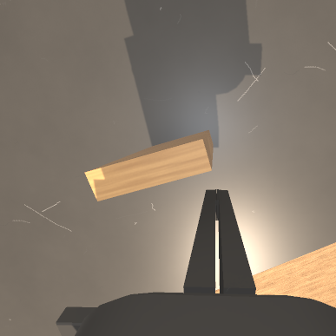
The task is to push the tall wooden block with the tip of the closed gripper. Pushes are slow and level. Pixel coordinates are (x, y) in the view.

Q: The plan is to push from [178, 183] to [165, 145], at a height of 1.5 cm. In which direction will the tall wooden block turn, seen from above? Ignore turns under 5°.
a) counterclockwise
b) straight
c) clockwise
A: c
